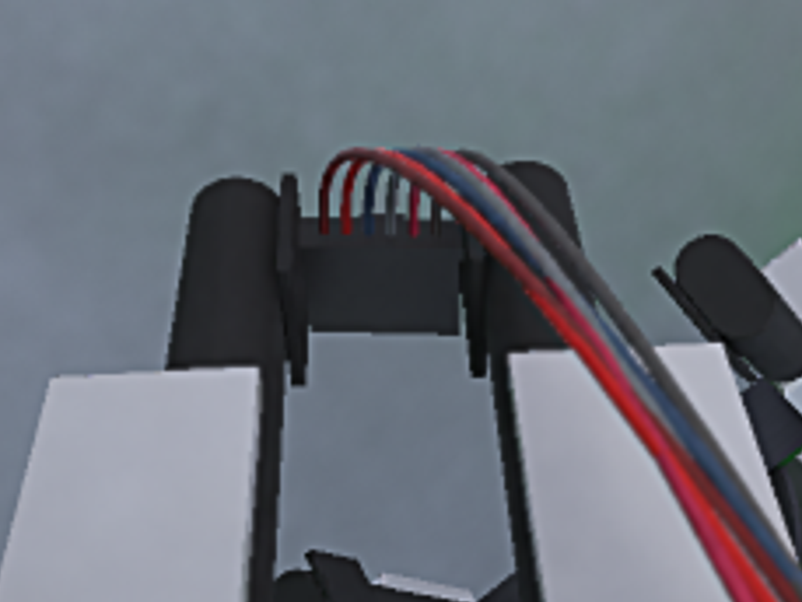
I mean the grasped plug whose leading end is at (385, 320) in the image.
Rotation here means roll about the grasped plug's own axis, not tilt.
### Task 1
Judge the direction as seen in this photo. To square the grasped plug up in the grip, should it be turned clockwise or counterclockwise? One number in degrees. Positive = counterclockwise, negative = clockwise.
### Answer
5.8
